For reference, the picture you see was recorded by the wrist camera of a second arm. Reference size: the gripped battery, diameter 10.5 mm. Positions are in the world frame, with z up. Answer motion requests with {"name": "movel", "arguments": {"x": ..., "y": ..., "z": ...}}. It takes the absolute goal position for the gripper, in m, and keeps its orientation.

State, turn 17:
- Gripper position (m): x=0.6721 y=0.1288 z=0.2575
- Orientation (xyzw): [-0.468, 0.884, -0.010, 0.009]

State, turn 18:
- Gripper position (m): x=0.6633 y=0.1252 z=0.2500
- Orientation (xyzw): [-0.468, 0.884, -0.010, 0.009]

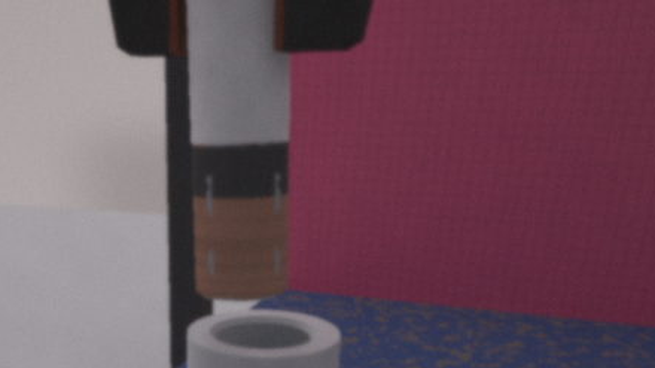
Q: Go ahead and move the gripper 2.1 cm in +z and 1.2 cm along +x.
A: {"name": "movel", "arguments": {"x": 0.6753, "y": 0.1252, "z": 0.2710}}
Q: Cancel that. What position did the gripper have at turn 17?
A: x=0.6721 y=0.1288 z=0.2575
